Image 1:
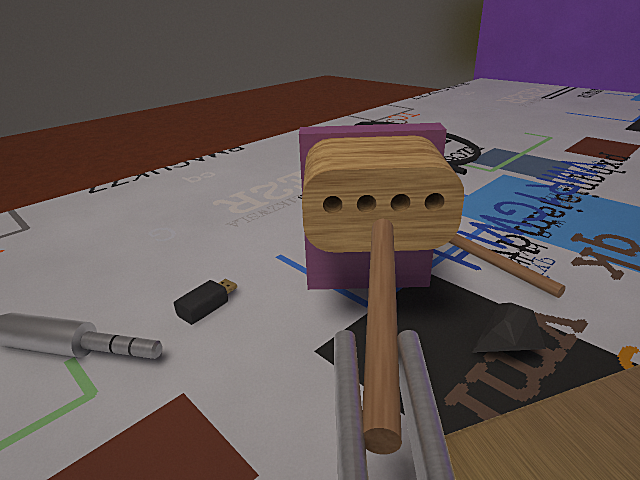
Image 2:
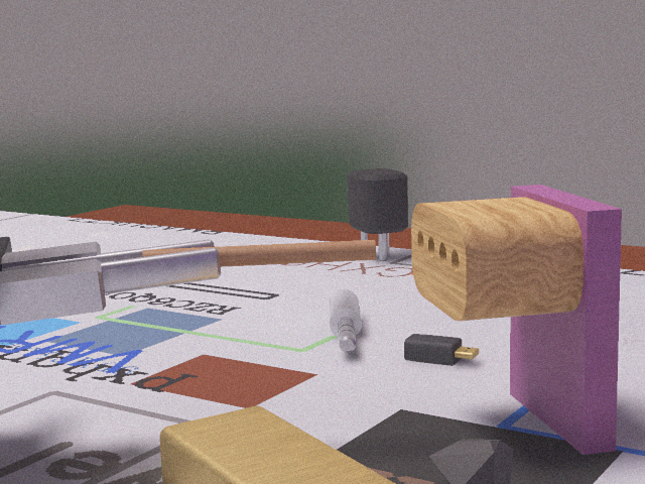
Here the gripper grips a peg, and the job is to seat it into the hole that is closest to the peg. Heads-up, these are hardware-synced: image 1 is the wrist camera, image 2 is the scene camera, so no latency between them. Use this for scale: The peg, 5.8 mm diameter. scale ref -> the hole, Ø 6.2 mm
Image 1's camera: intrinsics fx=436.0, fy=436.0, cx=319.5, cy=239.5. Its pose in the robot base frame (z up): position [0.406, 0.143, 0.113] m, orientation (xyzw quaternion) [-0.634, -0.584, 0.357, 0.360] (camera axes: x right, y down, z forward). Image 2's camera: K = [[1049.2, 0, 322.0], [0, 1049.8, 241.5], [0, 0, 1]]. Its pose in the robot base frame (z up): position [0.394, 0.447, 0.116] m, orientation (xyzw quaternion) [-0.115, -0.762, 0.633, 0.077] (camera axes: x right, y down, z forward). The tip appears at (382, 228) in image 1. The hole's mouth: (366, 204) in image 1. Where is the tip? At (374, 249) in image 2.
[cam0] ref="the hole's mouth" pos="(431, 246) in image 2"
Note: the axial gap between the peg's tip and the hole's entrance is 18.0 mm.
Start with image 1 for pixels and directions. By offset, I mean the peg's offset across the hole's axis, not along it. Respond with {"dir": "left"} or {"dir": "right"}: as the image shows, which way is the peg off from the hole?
{"dir": "right"}

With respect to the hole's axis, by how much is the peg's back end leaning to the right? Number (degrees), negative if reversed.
-7

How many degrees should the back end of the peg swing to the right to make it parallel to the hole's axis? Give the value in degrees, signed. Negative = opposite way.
+7
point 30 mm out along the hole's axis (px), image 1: (377, 253)
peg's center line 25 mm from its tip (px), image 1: (382, 279)
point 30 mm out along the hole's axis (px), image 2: (332, 253)
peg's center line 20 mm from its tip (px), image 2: (305, 252)
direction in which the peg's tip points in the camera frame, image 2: [1.00, -0.04, 0.08]
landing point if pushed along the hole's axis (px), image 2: (434, 245)
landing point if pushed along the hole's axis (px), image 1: (375, 201)

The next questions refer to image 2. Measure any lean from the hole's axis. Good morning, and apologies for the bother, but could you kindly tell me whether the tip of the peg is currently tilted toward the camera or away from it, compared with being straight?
Toward
